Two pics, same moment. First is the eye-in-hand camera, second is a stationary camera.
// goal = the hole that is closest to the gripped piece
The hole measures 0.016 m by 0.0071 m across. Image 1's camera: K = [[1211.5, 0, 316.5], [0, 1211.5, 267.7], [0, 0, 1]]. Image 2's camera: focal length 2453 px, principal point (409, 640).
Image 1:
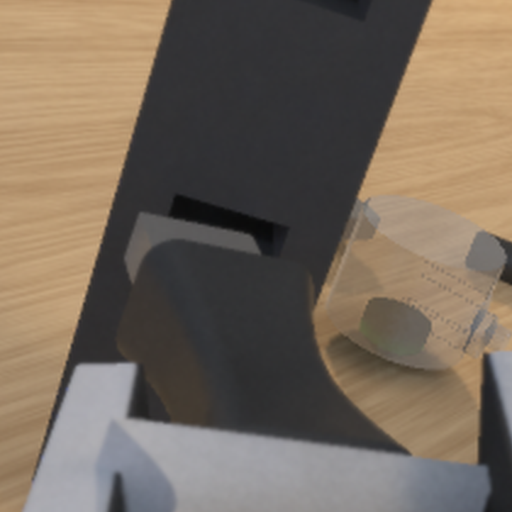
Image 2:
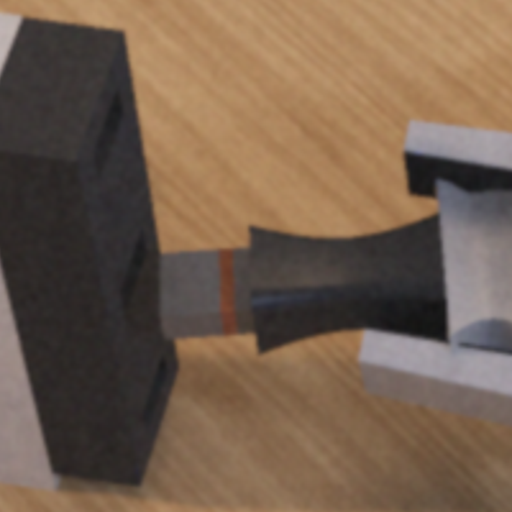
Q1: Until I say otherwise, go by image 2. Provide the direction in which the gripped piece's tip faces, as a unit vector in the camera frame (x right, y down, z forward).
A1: [-1.00, 0.07, -0.01]
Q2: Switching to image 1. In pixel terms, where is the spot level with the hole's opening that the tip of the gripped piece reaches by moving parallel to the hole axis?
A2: (190, 223)
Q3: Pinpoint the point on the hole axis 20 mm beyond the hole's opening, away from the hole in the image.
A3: (219, 302)
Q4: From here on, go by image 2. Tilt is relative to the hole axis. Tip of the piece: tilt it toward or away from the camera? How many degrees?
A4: Away, 9°
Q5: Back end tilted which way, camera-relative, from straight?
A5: Away from the camera.
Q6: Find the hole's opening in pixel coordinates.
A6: (133, 271)
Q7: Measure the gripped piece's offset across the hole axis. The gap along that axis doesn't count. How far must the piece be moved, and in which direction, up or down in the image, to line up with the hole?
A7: 3.8 mm up
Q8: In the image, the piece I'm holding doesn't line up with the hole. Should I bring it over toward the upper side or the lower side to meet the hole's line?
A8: upper
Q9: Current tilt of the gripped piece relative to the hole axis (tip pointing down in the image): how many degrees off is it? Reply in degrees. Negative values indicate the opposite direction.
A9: 12
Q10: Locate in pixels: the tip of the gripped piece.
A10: (161, 296)
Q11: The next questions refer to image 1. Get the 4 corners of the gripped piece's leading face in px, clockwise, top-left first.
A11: (140, 212), (247, 234), (232, 274), (126, 254)
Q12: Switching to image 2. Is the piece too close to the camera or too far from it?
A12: Too close
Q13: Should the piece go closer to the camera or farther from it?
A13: Farther
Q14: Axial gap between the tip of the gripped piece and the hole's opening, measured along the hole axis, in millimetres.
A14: 6.6 mm
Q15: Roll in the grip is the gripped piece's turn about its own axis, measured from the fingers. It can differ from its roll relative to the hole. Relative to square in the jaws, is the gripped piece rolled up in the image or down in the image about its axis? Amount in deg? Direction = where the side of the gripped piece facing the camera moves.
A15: Up, 23 degrees
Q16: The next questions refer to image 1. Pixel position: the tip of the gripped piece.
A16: (187, 244)
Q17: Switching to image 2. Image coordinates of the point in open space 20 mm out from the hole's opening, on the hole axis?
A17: (238, 286)
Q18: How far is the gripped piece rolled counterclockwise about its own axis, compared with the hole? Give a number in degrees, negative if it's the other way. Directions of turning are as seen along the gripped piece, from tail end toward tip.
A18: -2
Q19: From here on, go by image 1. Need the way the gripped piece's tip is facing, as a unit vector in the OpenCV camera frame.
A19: [-0.28, -0.49, 0.82]
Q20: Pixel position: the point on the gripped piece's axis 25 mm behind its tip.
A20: (231, 350)
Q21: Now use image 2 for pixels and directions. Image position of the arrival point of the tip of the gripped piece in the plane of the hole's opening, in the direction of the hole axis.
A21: (126, 291)
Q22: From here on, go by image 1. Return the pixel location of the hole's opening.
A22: (225, 233)
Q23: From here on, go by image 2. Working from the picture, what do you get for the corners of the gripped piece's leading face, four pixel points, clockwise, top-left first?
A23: (159, 254), (163, 277), (163, 337), (159, 315)
